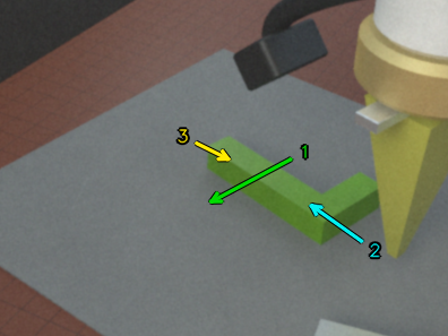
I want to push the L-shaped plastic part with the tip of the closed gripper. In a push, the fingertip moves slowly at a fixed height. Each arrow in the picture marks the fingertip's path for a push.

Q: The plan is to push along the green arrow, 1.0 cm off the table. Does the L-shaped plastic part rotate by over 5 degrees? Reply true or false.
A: true
